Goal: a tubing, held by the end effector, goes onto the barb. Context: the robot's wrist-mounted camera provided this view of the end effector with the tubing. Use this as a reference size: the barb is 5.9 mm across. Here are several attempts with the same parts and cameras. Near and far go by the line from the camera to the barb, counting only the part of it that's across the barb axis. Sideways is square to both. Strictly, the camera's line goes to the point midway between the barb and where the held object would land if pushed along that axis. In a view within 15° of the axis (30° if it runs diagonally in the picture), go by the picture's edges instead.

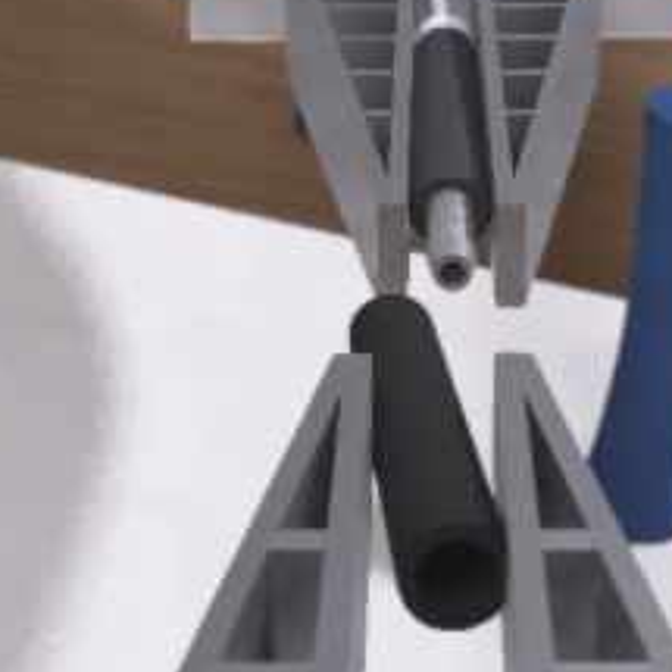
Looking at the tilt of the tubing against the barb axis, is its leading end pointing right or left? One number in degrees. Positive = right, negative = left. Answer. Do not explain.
-7
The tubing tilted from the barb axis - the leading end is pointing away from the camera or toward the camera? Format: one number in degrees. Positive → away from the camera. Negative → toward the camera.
4
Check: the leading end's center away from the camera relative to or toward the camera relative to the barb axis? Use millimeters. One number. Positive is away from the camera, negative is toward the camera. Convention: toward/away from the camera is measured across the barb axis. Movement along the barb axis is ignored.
1.6
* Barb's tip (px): [452, 273]
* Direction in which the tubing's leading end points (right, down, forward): [-0.12, -0.20, 0.97]

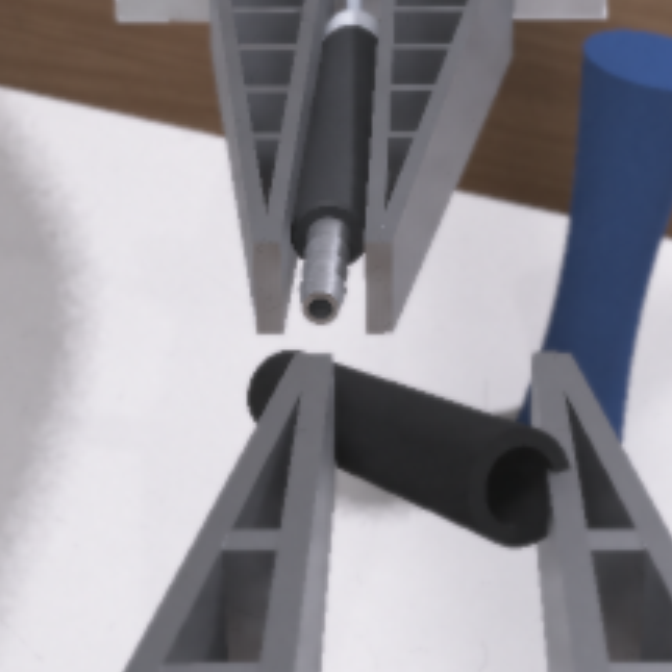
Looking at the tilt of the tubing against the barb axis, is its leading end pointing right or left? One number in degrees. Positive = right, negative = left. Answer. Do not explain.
-23
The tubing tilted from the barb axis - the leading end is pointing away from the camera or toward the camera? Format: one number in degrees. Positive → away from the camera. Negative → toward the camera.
27
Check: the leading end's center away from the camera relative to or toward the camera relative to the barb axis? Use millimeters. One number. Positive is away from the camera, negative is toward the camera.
-4.7
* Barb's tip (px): [320, 308]
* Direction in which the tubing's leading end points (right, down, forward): [-0.44, 0.05, 0.90]

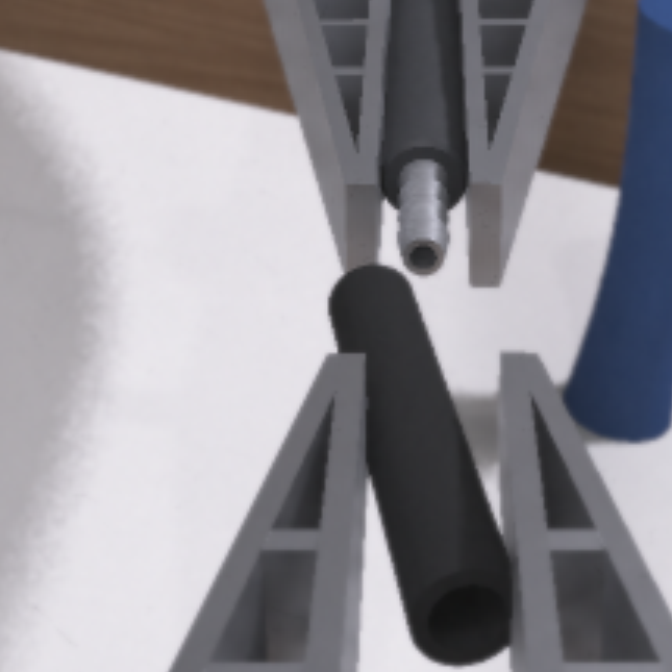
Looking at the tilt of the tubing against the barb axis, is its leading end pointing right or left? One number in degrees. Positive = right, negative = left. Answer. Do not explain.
-11
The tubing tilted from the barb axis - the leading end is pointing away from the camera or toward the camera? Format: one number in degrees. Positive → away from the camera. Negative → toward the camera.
1
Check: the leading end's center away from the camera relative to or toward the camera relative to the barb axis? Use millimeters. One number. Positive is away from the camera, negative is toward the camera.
2.8
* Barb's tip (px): [423, 257]
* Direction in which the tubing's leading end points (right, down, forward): [-0.18, -0.35, 0.92]

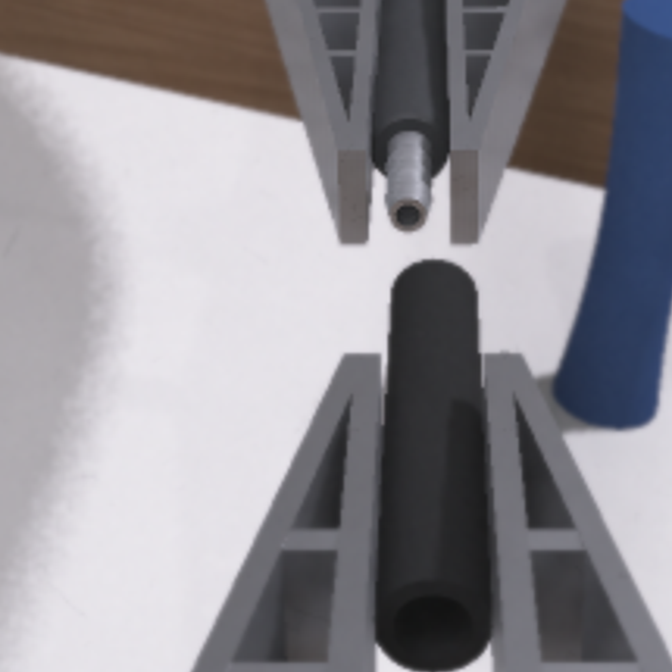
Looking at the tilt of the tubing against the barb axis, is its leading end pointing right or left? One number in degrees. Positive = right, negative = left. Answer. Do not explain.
0
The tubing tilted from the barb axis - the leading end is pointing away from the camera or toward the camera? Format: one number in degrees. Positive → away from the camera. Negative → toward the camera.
-1
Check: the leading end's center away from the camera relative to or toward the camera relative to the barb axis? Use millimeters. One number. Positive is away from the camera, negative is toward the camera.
-2.2
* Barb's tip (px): [408, 215]
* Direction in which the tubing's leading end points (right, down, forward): [0.01, -0.37, 0.93]

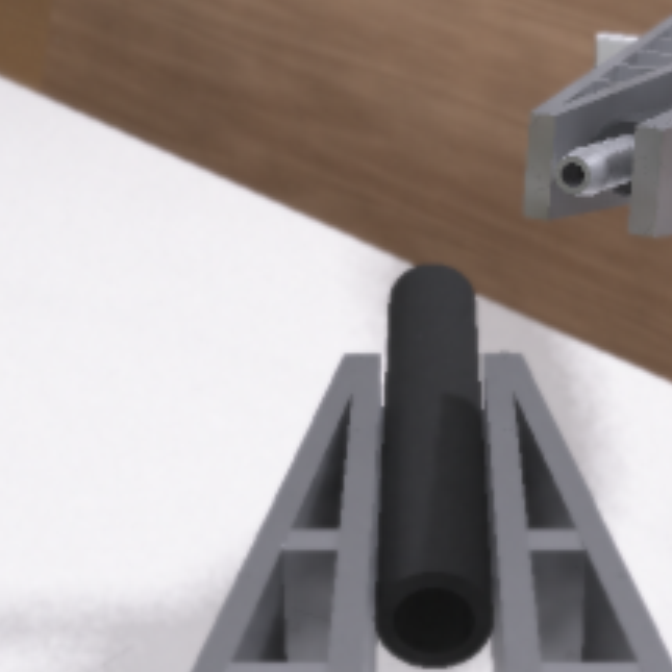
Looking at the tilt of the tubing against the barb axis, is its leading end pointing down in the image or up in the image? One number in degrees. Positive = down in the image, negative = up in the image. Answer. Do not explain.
-26
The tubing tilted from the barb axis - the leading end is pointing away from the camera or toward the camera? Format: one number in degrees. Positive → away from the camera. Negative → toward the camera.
19
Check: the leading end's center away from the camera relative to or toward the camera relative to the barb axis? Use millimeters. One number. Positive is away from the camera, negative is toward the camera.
9.1
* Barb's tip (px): [572, 175]
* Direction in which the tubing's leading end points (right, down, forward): [0.01, -0.35, 0.94]
